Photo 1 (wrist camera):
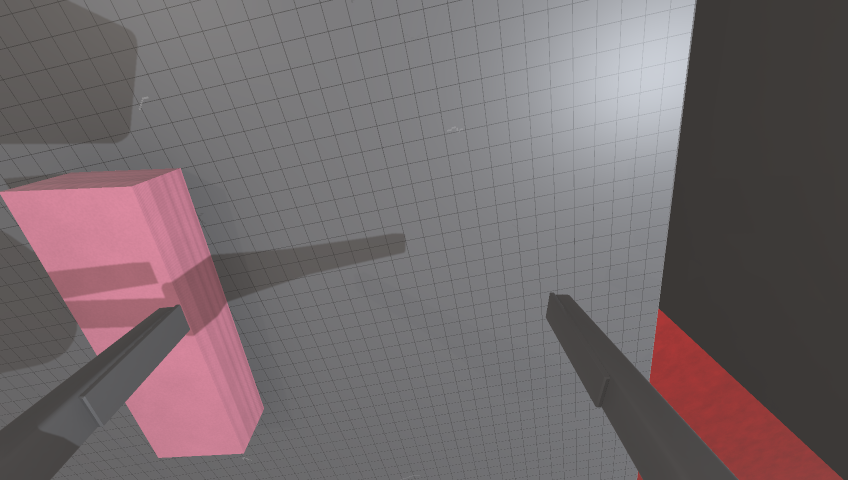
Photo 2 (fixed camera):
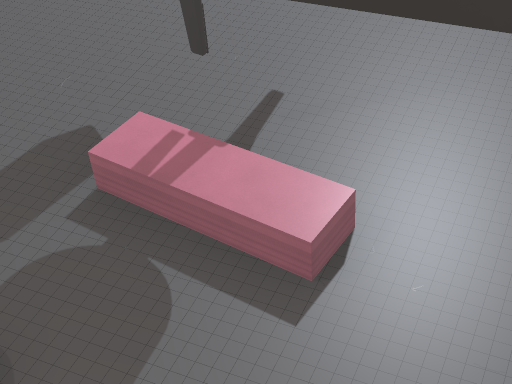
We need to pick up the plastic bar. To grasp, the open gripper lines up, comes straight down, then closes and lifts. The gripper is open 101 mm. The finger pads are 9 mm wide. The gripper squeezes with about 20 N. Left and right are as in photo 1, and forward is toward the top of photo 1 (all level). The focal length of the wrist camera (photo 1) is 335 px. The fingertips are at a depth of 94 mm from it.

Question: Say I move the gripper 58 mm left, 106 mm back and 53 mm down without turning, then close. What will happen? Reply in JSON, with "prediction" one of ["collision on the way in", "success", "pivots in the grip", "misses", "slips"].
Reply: {"prediction": "collision on the way in"}
